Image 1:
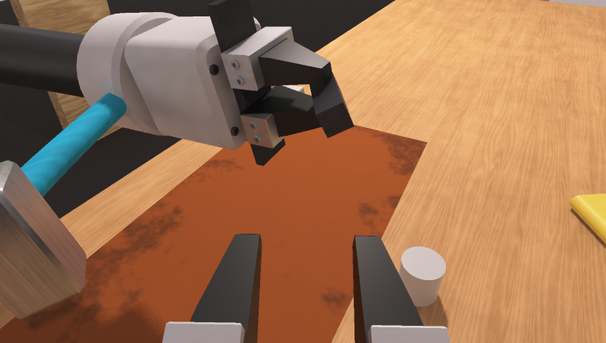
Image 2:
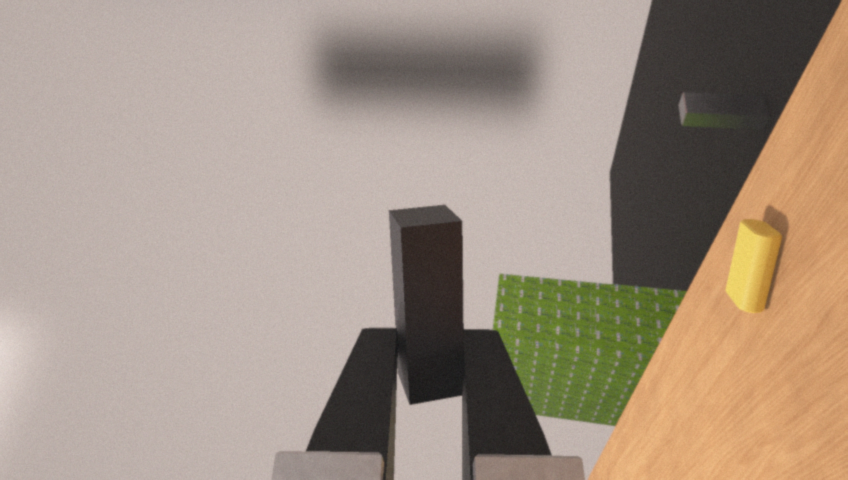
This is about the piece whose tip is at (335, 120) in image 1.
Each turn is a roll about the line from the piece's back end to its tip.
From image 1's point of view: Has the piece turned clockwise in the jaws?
No
